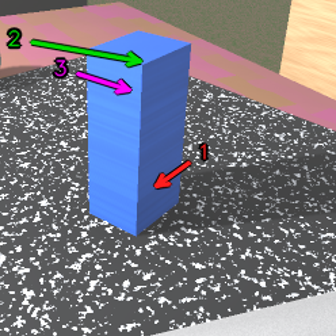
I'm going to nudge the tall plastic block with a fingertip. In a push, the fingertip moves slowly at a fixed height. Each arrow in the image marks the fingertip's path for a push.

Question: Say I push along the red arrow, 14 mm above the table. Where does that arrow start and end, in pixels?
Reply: From (188, 162) to (156, 185)

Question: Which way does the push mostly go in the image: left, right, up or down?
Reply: left

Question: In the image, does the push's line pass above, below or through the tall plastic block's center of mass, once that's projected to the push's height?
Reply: Below it

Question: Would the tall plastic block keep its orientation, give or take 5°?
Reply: No
